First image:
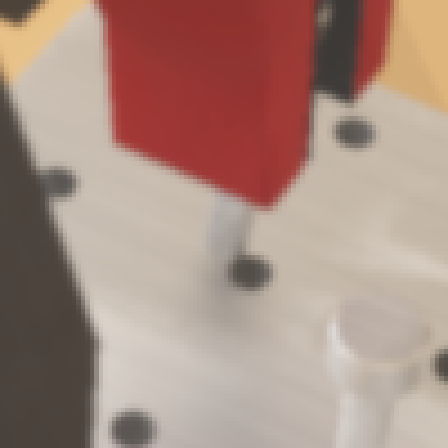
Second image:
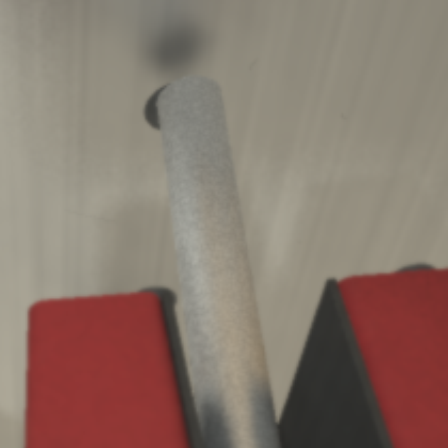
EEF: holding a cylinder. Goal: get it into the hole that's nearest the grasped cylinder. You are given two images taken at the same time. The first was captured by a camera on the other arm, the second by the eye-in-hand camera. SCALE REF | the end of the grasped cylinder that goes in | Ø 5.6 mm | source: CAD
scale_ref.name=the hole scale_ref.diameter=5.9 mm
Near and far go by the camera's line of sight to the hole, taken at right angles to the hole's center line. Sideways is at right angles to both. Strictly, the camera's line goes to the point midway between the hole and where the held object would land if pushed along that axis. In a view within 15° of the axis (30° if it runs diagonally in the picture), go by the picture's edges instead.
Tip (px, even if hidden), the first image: (226, 244)
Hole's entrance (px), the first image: (250, 272)
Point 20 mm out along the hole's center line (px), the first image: (260, 165)
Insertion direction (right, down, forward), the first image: [-0.08, 0.68, 0.73]
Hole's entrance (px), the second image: (176, 106)
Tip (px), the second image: (188, 94)
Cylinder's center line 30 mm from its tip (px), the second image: (232, 393)
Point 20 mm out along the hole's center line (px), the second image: (214, 268)
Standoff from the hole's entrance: 3 mm
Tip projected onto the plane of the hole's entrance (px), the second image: (183, 72)
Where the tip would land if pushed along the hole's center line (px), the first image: (224, 259)
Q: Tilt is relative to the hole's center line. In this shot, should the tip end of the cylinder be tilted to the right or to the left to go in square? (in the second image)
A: It should be tilted to the left.
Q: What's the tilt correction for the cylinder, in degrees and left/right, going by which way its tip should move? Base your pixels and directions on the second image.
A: 4° left
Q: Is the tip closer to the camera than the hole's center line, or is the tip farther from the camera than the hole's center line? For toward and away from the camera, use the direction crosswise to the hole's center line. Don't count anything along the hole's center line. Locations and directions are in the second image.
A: Closer
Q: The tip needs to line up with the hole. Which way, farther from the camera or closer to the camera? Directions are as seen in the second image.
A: Farther
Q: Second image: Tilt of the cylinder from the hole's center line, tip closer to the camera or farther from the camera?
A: Closer
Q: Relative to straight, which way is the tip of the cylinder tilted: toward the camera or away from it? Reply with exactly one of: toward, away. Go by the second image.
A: toward
